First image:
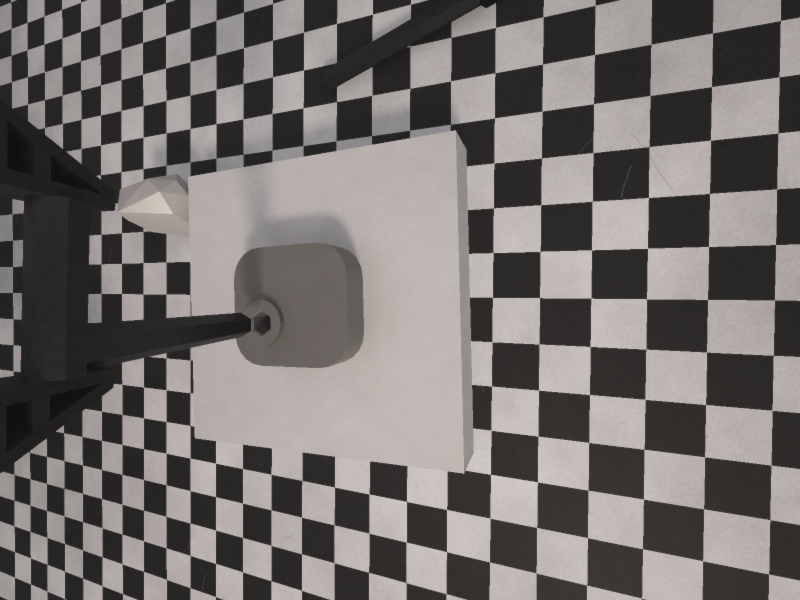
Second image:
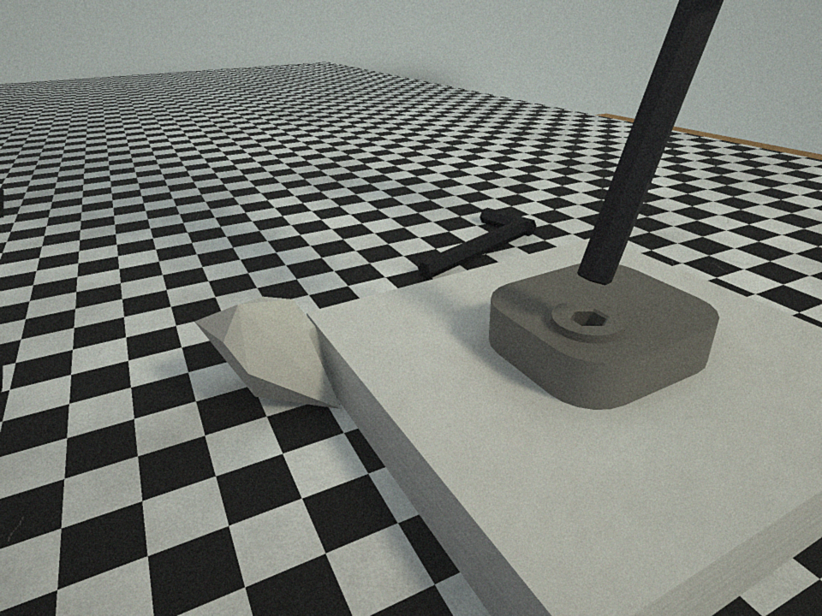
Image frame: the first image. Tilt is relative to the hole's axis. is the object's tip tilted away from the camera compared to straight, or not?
yes
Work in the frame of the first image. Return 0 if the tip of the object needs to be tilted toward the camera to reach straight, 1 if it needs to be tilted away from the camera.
0
